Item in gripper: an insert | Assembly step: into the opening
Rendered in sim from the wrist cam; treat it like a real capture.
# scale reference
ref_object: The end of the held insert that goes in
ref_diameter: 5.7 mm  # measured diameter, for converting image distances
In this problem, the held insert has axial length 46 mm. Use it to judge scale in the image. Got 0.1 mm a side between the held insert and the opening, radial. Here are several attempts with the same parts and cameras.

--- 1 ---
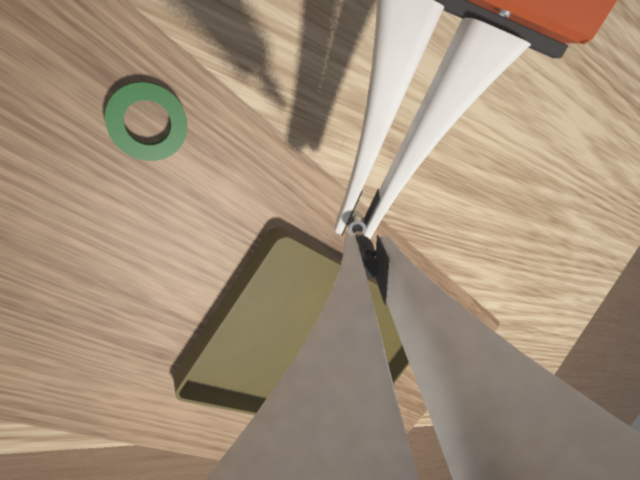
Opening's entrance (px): [357, 229]
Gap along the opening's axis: 16.0 mm

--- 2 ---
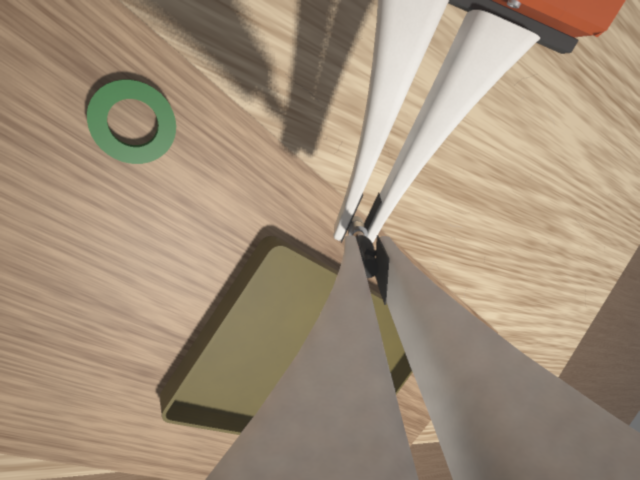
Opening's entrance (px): [358, 235]
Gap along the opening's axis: 2.6 mm

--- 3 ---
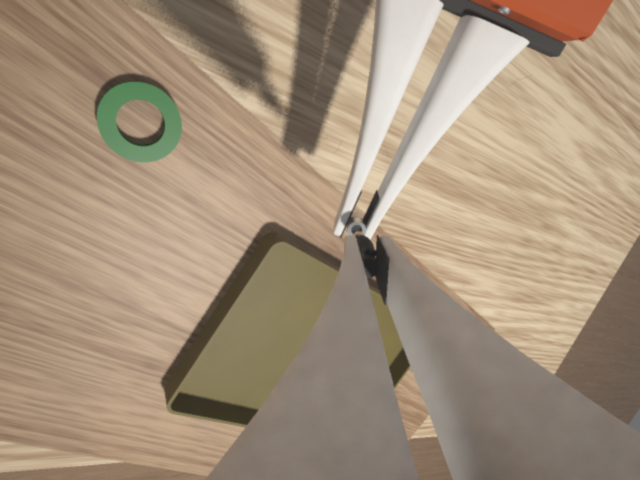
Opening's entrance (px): [356, 230]
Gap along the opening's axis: 11.6 mm

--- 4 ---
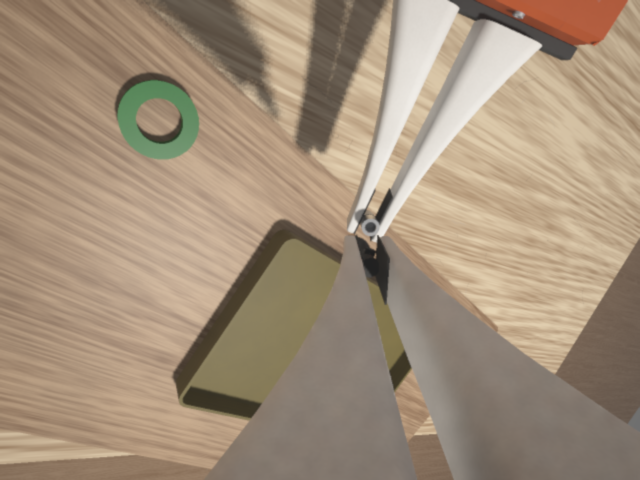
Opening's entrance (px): [370, 227]
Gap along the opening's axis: 17.6 mm
